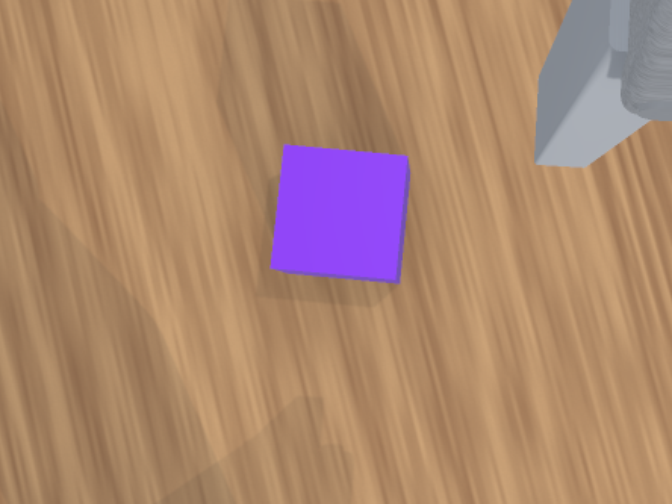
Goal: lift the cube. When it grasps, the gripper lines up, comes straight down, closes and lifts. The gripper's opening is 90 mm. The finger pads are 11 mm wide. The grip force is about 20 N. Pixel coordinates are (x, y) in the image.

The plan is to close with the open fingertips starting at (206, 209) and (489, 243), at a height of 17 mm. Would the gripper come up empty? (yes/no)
no
